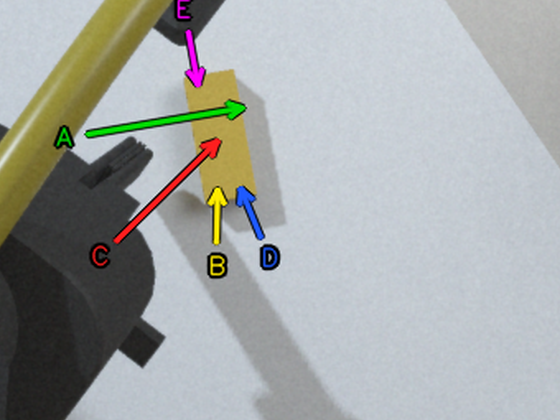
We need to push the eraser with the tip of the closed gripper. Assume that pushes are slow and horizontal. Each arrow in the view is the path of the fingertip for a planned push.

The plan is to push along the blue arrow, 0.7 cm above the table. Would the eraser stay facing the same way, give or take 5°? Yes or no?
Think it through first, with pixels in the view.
The push goes from [260, 237] to [241, 189].
In the view, it goes mostly up.
The center of mass is at [219, 136].
The push's line passes through the center of mass.
Pushing up, through the center of mass, slides it with almost no turn.
Answer: Yes
